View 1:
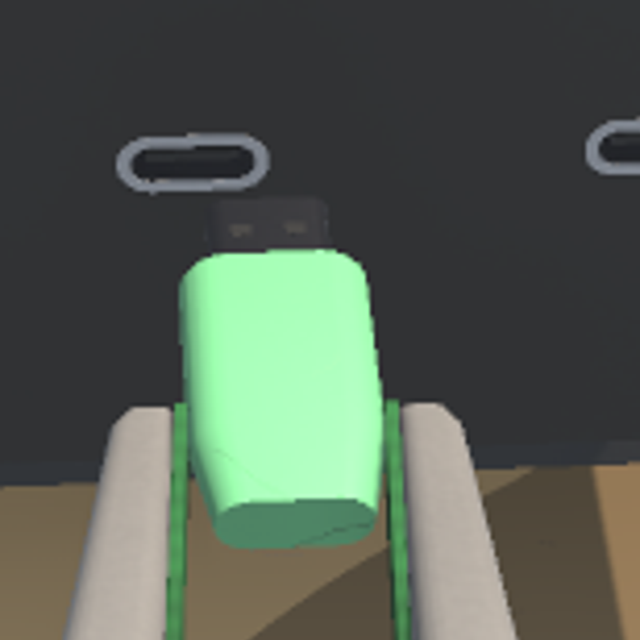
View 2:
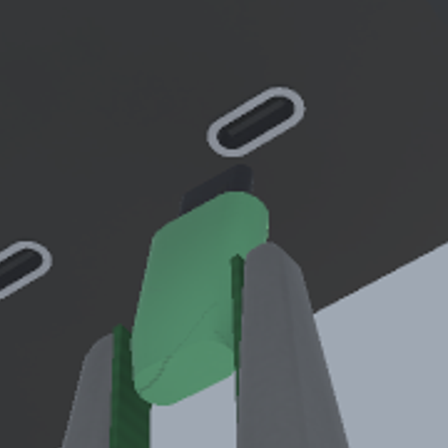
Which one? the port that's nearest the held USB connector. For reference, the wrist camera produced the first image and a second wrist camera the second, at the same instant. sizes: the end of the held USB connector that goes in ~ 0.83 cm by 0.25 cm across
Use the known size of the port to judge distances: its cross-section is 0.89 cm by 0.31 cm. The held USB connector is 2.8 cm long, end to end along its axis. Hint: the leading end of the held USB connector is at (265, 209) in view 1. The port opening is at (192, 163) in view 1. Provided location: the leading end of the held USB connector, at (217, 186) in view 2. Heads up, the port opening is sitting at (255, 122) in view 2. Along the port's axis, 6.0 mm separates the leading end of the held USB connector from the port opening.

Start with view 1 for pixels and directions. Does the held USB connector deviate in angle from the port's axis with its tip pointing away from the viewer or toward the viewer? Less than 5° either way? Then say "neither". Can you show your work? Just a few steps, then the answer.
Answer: Tip at (265, 209)
20 mm back along its center line: (285, 426)
If it were straight, that would be at (277, 414)
The difference has a component of 12.6 px away from the viewer
At about 11.21 px/mm, that's 12.6 / 11.21 = 1.1 mm
Its tail end leans asin(1.1 / 20) = 3° that way, so its tip points toward the viewer
So: neither
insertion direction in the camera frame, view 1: [-0.02, -0.71, 0.70]
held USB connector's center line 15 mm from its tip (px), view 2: (201, 280)
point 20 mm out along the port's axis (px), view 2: (248, 249)
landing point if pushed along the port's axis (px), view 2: (220, 150)
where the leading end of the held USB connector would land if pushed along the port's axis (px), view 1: (261, 153)
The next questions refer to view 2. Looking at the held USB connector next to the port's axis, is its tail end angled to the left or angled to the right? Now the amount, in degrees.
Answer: 3° left
